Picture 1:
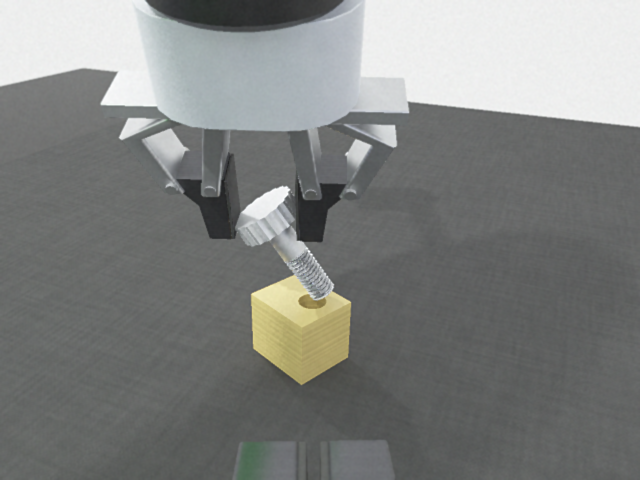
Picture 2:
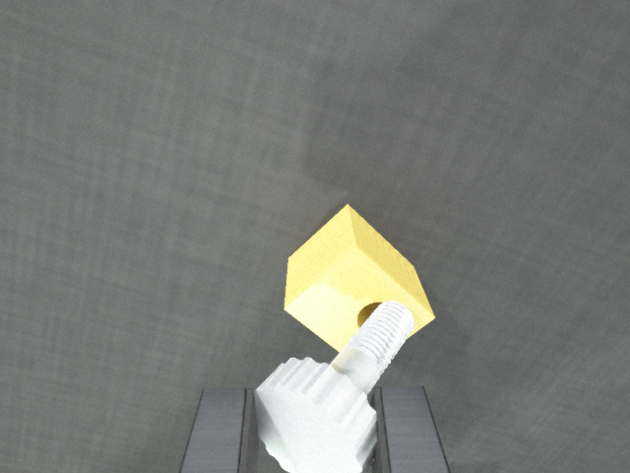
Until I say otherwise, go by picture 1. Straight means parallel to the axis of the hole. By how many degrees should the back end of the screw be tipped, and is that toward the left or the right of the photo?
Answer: 33°, toward the right.

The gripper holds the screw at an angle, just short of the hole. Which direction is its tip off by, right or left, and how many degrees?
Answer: Right, 33 degrees

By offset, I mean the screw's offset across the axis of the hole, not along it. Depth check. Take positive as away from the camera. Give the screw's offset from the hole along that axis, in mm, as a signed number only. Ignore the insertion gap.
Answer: +3.1

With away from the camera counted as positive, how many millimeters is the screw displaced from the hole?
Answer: 3.1 mm

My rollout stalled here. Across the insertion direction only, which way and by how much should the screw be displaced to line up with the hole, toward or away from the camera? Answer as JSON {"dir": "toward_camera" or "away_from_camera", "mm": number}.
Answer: {"dir": "toward_camera", "mm": 3.1}

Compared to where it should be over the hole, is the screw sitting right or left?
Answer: right

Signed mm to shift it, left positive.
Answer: 4.9 mm

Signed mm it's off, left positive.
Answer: -4.9 mm
